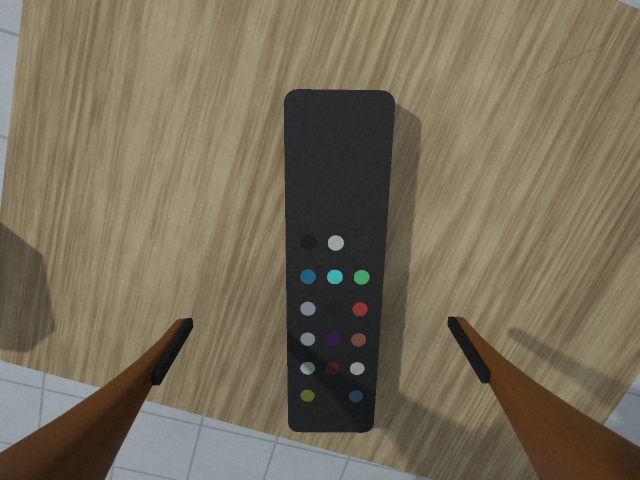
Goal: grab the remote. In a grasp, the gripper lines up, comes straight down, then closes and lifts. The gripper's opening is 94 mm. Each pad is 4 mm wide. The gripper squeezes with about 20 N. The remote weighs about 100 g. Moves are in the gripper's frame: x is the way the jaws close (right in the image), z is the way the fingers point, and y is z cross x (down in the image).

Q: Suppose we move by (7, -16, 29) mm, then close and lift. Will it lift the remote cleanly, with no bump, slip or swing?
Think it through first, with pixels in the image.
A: Open fingertips: (226, 254) and (447, 252)
Their height above the table: 23 mm
Way in: clear.
Between the pads: nothing. They close 5 mm short of it.
Answer: No

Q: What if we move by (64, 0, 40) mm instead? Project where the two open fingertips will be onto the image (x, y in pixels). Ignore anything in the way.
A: (357, 277) and (559, 276)

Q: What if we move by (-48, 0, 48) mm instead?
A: (123, 273) and (318, 272)

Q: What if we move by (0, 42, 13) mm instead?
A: (211, 393) and (429, 391)

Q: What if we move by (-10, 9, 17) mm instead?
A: (183, 321) and (408, 320)

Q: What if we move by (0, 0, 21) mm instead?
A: (208, 296) and (431, 295)

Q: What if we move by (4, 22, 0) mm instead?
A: (208, 372) and (451, 370)
